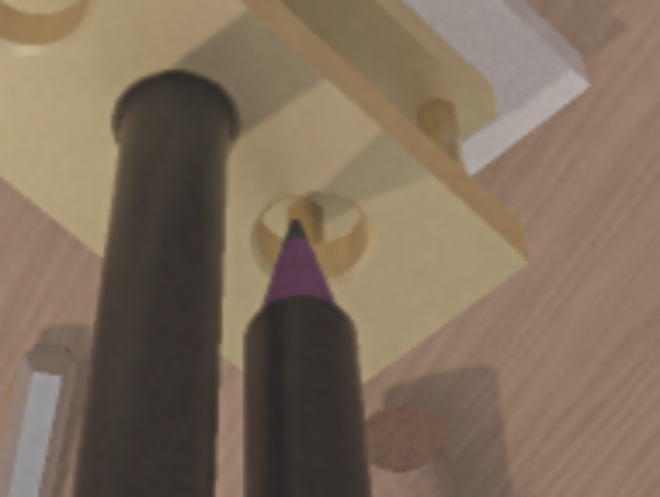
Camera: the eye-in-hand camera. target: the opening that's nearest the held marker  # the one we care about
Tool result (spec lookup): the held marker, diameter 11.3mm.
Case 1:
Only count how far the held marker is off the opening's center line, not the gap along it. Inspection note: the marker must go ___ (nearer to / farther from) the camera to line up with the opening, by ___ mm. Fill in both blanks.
Farther from, 3 mm
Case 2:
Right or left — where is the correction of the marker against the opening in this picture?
Right
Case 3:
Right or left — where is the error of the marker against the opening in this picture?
Left
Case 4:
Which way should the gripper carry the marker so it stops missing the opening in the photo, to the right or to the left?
It should carry it to the right.
